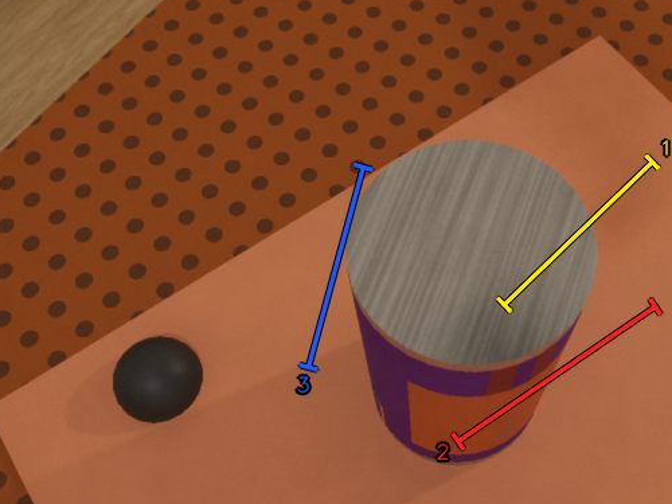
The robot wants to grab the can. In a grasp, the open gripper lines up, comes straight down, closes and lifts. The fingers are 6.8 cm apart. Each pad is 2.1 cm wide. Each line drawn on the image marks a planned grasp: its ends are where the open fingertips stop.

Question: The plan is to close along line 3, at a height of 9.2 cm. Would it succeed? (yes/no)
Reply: no
